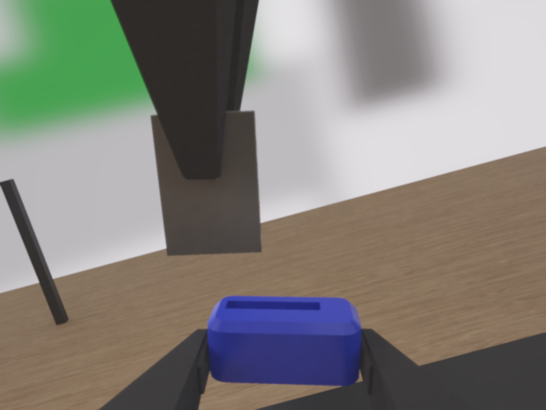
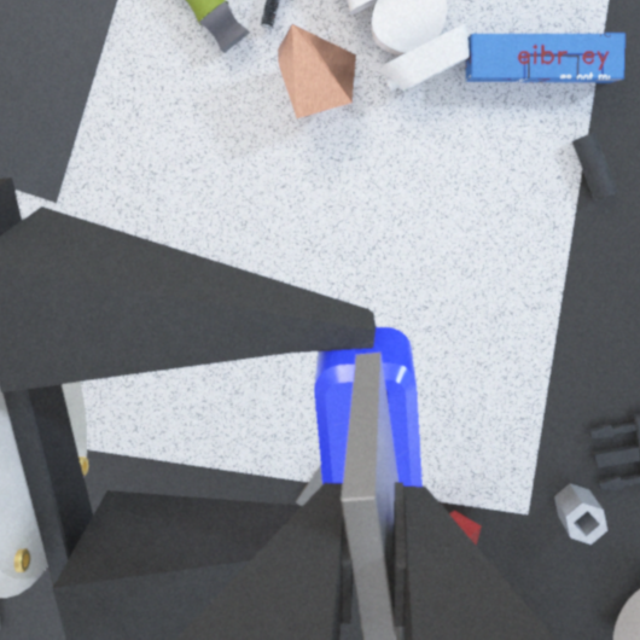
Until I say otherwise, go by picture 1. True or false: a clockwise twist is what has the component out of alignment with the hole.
False

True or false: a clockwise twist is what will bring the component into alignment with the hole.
True

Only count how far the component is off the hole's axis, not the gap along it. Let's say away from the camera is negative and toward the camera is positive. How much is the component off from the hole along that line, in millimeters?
-3.1 mm

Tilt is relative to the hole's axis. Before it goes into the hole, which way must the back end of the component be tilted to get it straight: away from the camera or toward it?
The back end must be tilted 2° away from the camera.

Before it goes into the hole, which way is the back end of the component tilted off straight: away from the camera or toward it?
The back end is tilted 2° toward the camera.

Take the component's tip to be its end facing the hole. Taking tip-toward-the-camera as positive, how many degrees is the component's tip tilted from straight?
-2 degrees

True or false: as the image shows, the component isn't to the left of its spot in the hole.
False

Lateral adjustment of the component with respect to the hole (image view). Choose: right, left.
Right

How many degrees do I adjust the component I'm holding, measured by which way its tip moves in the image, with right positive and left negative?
-2°

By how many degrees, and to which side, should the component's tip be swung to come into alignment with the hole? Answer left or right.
2 degrees, left

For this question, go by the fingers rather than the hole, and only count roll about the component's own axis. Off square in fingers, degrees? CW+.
-8°
